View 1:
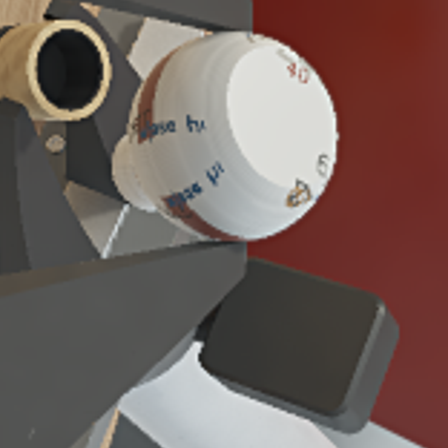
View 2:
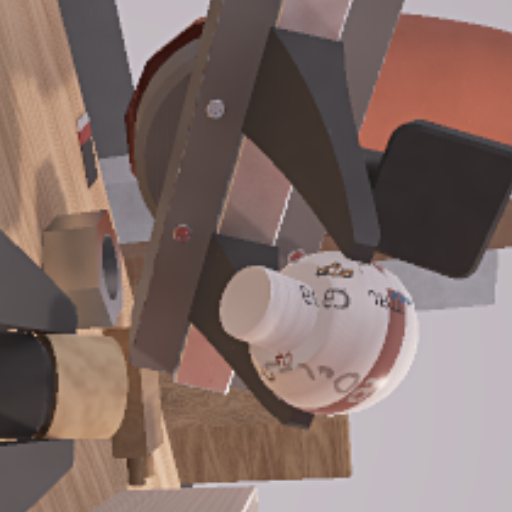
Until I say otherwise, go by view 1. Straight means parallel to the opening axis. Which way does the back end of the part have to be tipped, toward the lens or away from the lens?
Away from the lens
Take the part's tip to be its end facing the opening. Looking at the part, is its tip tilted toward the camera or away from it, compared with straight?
away
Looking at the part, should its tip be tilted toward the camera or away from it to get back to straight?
toward
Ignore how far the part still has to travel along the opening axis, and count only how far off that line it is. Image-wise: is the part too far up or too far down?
Too far down
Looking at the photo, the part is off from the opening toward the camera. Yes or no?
Yes
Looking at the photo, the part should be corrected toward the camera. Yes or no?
No
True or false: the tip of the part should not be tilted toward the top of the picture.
False
